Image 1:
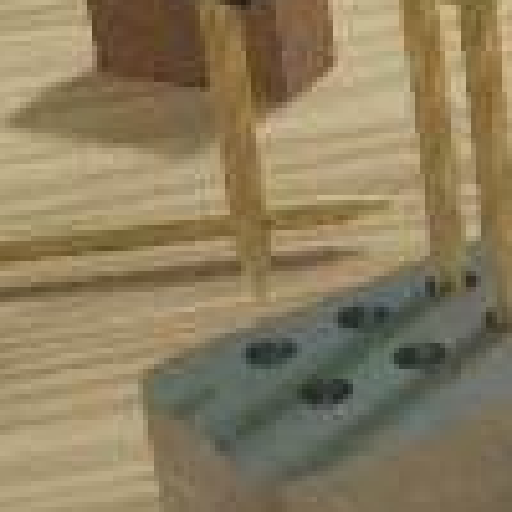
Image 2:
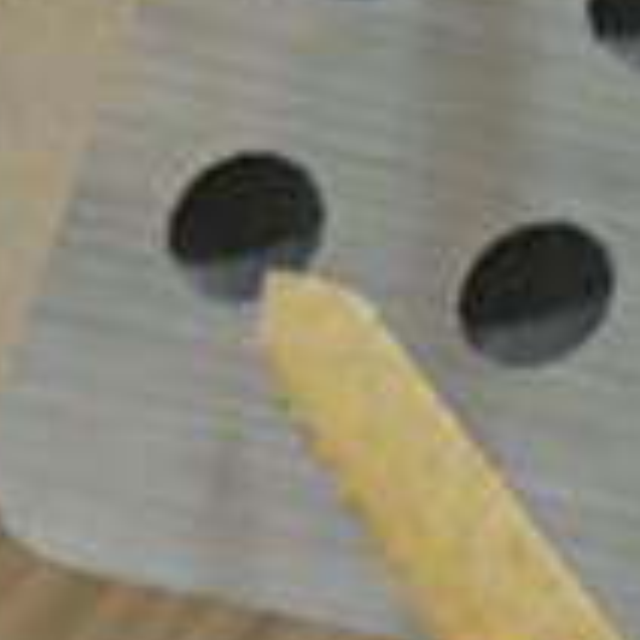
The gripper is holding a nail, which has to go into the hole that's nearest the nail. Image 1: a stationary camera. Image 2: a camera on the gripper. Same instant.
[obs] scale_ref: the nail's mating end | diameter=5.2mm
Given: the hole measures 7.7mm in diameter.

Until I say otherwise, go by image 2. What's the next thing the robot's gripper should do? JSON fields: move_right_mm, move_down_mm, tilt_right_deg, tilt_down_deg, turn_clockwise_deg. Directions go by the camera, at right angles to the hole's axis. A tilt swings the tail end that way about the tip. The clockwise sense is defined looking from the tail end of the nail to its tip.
{"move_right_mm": 0.6, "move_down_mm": 0.3, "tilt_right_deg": 0, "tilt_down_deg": 0, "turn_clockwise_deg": 0}
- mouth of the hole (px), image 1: [270, 352]
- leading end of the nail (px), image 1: [261, 301]
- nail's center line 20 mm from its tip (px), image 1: [242, 170]
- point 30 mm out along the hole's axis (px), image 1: [240, 157]
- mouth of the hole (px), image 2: [245, 228]
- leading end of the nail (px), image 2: [273, 279]
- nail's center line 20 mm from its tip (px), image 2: [388, 446]
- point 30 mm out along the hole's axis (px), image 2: [415, 474]
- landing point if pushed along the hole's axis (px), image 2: [234, 223]
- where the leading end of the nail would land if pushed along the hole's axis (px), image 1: [269, 350]
